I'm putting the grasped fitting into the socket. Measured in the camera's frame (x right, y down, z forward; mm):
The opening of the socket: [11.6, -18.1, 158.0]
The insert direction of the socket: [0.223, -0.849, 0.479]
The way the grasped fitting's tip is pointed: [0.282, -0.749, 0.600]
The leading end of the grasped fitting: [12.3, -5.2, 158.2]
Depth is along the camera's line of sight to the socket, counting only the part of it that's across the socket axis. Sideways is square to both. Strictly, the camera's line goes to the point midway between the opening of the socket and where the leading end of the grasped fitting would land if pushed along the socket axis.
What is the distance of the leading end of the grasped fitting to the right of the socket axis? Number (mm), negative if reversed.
4

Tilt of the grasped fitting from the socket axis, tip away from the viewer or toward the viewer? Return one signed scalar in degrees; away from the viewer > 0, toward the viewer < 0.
8.7

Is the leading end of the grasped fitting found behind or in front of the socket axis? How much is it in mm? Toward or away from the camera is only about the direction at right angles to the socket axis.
6 mm behind

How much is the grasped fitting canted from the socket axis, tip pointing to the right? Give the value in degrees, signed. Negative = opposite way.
4.2
